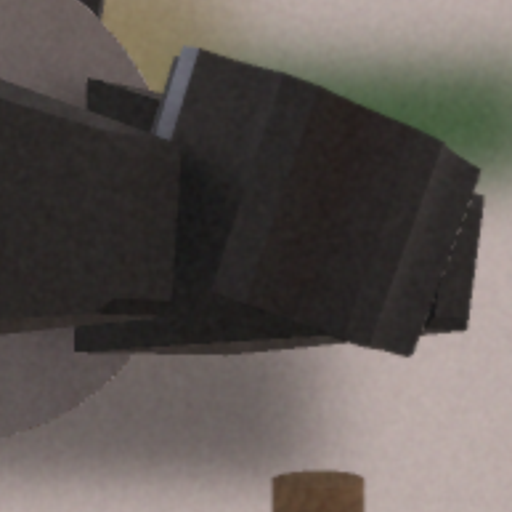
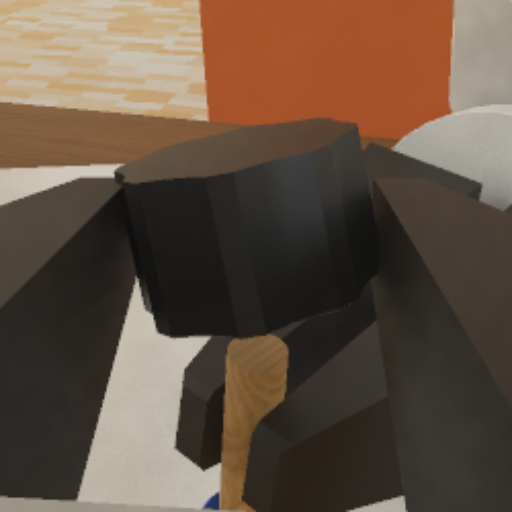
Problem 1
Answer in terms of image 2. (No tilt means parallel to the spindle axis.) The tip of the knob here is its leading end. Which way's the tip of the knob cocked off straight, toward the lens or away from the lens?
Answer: Toward
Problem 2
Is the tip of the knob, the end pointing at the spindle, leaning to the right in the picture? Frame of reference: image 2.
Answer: Yes
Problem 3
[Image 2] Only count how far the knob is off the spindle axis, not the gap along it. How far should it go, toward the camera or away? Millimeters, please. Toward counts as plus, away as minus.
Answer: -8 mm
